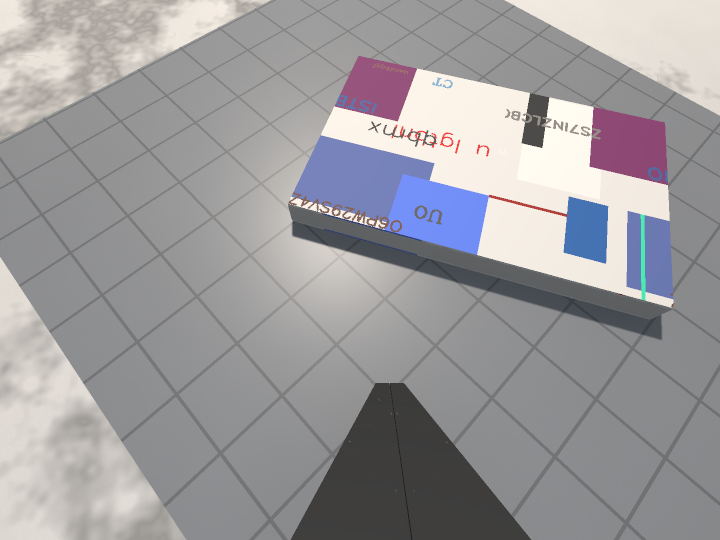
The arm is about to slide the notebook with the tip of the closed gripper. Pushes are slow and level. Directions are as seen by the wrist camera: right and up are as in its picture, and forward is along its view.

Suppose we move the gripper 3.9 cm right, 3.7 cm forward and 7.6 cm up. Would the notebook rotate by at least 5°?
No.

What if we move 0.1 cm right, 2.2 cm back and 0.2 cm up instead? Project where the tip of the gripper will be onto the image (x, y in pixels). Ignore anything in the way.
(400, 417)

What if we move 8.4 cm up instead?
(388, 118)
